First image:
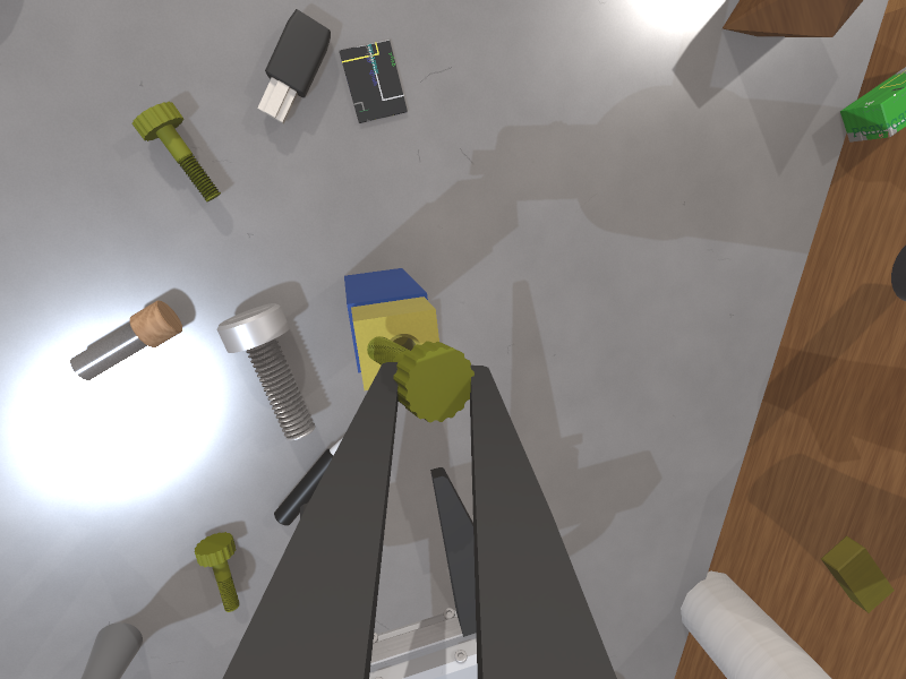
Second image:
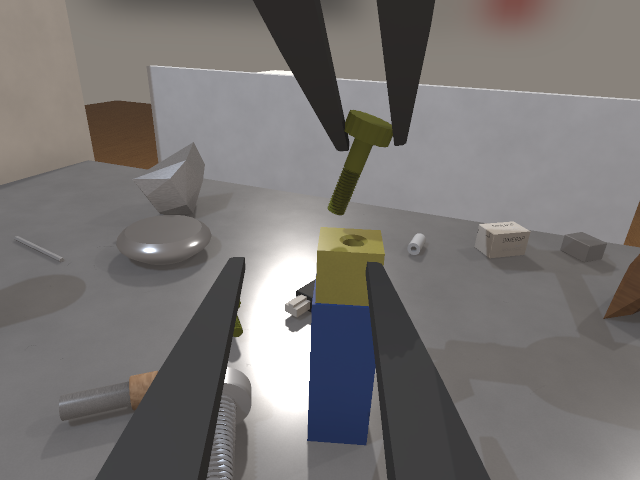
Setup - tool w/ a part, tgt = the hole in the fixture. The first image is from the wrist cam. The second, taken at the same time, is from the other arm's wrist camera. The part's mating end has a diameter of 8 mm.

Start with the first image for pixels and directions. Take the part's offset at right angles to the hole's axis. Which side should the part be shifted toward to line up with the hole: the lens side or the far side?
the far side
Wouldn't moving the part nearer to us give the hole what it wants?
No
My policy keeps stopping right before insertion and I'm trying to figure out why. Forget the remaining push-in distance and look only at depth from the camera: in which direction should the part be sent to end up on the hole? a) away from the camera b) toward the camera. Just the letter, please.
a
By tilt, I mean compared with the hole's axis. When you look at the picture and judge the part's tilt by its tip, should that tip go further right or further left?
The tip should go further right.
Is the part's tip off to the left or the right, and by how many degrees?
The left, 16.8°
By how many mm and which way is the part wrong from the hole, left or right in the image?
7 mm left
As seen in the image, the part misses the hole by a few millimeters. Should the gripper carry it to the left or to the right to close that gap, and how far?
To the right, 7 mm
